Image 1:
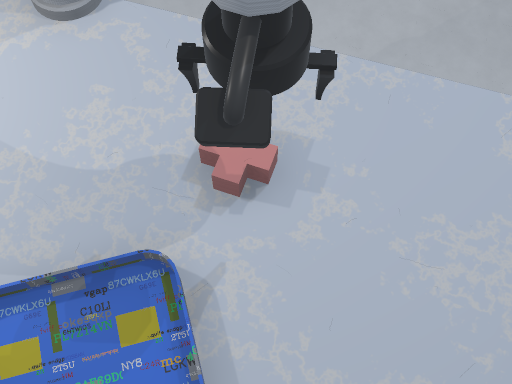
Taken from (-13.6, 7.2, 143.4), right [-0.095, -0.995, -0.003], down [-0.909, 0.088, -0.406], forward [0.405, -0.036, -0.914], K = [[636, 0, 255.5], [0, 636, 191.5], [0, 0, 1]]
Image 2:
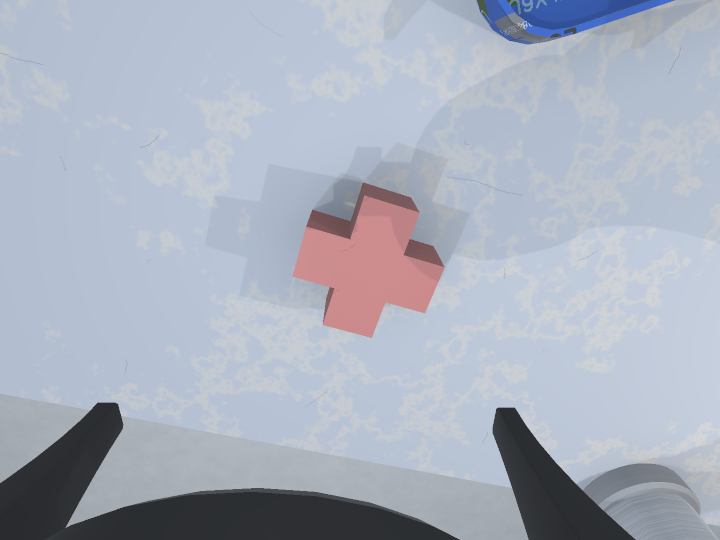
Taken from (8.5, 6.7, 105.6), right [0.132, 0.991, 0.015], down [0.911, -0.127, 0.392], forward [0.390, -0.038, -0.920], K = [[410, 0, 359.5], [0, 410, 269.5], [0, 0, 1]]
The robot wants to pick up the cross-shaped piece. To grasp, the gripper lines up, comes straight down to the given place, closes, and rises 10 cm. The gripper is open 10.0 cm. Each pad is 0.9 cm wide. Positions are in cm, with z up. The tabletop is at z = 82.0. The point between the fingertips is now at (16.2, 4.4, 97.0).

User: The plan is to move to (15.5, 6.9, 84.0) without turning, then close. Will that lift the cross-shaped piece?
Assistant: Yes.

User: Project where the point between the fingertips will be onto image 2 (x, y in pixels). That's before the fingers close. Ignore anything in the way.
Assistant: (374, 232)

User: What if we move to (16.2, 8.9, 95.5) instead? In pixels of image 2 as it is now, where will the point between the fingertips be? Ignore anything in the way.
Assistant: (463, 361)

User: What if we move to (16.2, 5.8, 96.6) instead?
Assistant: (359, 399)
